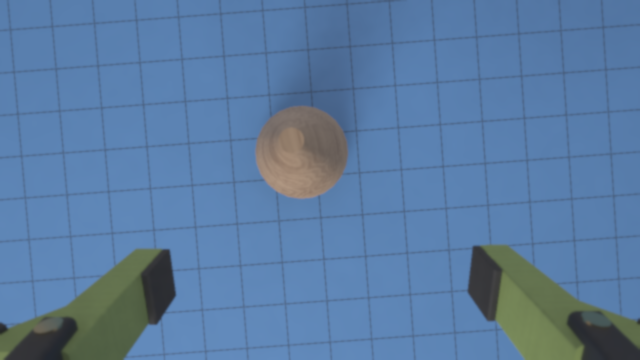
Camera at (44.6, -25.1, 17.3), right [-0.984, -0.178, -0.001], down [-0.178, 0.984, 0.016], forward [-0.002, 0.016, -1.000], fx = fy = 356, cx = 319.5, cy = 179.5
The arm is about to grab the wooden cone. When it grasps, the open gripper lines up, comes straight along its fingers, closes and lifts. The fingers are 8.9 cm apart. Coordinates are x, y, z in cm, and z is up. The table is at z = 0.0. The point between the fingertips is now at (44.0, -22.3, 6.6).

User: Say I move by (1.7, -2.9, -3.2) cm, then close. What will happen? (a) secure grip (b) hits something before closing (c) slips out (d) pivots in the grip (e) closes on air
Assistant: a
